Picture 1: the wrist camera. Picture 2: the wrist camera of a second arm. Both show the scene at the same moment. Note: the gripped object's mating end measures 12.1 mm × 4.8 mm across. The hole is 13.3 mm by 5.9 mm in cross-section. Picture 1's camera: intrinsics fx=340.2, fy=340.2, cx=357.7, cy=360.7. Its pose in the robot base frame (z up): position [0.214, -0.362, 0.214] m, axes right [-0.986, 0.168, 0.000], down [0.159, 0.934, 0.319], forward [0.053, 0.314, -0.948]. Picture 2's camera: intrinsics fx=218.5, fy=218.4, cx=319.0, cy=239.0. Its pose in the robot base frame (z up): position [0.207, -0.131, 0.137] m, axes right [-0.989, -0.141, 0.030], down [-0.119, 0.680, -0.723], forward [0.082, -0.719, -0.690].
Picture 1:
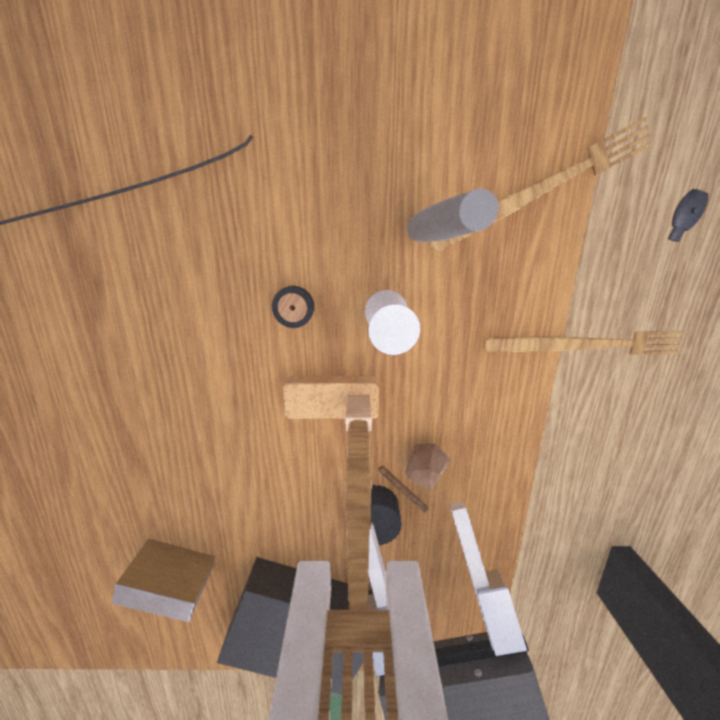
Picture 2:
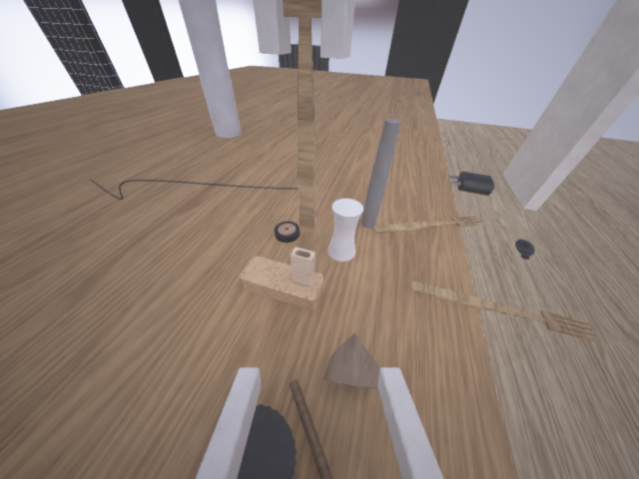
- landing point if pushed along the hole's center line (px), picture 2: (307, 244)
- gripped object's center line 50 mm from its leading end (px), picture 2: (306, 169)

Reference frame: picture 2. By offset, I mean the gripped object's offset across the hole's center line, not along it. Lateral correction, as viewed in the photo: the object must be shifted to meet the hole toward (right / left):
Left

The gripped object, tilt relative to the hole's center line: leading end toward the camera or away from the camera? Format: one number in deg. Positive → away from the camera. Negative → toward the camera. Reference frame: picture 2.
-0.2
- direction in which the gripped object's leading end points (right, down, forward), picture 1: [0.00, -0.32, 0.95]
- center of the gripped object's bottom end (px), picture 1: (358, 421)

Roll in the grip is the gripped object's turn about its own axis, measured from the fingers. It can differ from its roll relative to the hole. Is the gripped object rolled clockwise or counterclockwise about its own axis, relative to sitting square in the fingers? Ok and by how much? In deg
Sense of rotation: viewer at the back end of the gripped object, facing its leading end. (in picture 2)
0.0°
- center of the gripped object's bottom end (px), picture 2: (307, 229)
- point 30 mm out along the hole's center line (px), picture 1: (358, 448)
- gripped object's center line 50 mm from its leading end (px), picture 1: (358, 471)

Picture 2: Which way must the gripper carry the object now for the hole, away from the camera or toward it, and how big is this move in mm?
Toward the camera, 10 mm.

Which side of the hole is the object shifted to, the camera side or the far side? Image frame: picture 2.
The far side, 10 mm.
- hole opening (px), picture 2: (302, 253)
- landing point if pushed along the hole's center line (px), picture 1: (358, 409)
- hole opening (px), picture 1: (358, 424)
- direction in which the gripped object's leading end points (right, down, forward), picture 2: [-0.03, 0.73, 0.69]
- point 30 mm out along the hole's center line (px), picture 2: (302, 225)
